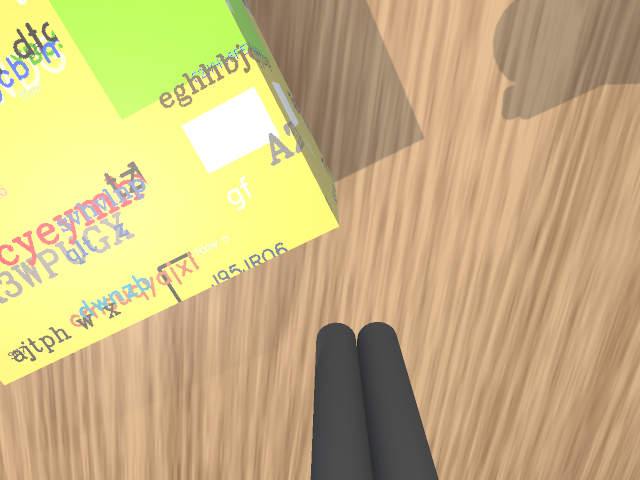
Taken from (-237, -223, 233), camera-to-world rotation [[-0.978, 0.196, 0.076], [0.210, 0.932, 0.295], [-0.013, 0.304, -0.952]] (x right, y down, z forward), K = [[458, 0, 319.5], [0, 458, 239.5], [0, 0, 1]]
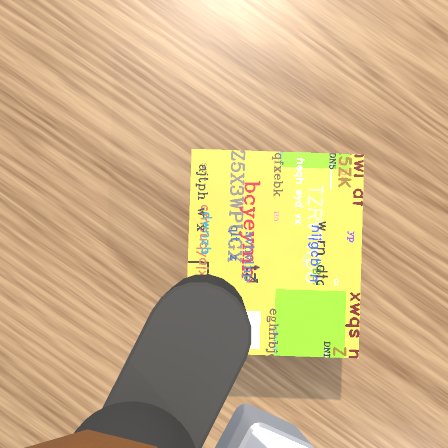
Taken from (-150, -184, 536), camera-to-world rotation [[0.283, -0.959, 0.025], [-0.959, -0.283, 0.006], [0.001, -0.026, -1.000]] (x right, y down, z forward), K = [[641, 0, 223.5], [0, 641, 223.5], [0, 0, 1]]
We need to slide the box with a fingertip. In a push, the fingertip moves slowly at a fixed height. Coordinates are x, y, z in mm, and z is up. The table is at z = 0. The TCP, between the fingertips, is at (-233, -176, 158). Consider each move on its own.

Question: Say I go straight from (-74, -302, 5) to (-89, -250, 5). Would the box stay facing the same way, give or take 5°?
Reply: No

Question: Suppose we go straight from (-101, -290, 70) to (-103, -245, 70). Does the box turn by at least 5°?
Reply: Yes.

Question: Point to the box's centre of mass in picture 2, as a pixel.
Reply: (270, 252)

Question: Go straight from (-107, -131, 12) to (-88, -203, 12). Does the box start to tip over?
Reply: No

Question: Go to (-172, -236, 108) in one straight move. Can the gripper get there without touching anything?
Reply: Yes

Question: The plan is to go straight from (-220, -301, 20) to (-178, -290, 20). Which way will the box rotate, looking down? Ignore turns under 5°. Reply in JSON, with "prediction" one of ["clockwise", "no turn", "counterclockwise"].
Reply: {"prediction": "counterclockwise"}

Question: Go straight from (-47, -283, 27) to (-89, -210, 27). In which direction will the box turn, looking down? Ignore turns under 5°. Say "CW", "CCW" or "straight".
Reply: CCW

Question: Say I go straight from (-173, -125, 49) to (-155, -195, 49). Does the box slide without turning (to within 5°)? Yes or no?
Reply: Yes

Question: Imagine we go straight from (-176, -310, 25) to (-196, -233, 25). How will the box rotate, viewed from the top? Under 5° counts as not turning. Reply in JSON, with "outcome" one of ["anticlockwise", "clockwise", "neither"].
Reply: {"outcome": "clockwise"}

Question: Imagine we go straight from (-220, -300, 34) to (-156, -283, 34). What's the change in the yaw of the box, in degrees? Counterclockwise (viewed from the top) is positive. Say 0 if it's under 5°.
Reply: 22

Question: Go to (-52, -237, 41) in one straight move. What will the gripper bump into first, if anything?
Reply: The box
